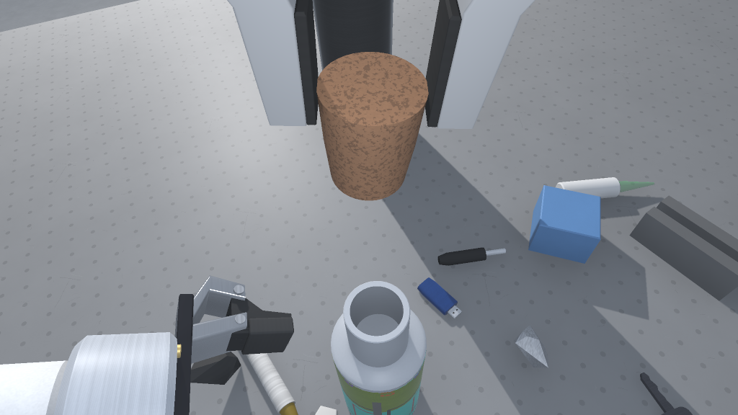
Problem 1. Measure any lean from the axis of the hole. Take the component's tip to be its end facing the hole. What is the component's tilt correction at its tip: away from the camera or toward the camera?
The tip needs 5° toward the camera.
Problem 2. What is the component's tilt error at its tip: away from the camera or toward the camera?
The tip is off by 5° away from the camera.
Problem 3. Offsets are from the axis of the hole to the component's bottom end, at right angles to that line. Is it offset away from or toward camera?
Toward
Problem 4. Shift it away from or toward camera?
Away
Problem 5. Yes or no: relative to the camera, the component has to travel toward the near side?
No
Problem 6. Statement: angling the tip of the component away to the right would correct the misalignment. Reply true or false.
true
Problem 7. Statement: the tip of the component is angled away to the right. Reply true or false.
false
